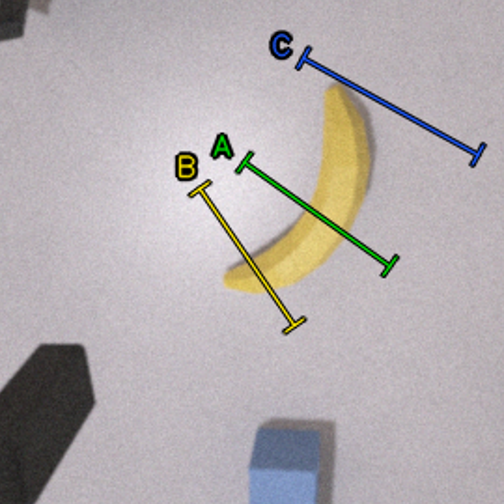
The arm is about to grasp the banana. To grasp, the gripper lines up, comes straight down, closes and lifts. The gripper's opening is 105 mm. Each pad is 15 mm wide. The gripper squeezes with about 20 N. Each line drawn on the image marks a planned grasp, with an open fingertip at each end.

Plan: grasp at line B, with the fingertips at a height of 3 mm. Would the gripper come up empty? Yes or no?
No
